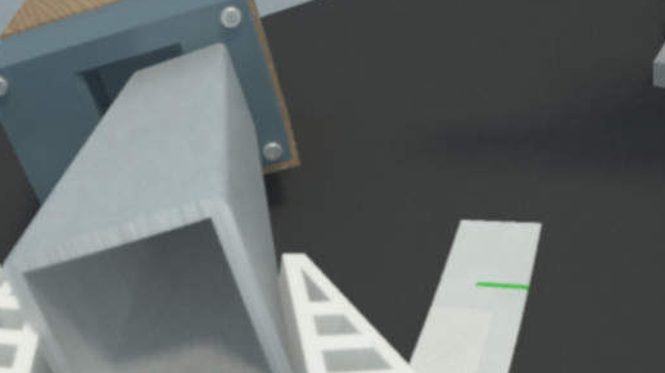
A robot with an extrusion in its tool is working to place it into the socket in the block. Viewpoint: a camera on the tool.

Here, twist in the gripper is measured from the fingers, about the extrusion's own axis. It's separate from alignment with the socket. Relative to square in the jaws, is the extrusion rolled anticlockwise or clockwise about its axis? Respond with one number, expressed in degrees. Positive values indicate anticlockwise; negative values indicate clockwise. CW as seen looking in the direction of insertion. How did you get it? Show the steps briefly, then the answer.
Across its tip, its midline runs from (147, 119) to (240, 87)
Square in the fingers, that would run from (144, 102) to (243, 105)
So it's rolled about 21° anticlockwise
Final answer: +21

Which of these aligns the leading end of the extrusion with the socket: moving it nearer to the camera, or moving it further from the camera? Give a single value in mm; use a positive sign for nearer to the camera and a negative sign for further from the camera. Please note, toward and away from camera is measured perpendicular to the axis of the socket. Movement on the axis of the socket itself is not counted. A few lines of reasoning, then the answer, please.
Tip at (193, 104), socket at (144, 106)
Gap along the axis ≈ 5.6 mm
Pushed straight in, it lands at (193, 95)
Its miss has a component of 15.6 px nearer to the camera
Scale that way ≈ 2.88 px/mm
Offset = 15.6 / 2.88 = 5.4 mm
Final answer: -5.4

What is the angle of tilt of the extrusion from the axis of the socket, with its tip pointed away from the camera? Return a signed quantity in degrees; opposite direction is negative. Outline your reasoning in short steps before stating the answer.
If it were straight, the extrusion would be seen about 27° from end-on
It's seen about 13° from end-on
Its back end leans 27 - 13 = 14° nearer to the camera, so its tip points further from the camera
Final answer: +14

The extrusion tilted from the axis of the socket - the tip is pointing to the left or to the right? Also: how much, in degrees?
Right, 3°

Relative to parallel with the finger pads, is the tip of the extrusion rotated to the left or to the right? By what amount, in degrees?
Right, 4°

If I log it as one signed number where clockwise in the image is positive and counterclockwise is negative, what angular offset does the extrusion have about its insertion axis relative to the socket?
-3°

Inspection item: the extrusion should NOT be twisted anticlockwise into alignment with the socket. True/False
True
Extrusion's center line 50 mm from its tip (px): (184, 153)
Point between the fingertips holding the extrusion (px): (170, 268)
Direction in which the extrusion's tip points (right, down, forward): [0.02, -0.17, 0.98]
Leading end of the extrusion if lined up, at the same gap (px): (143, 115)
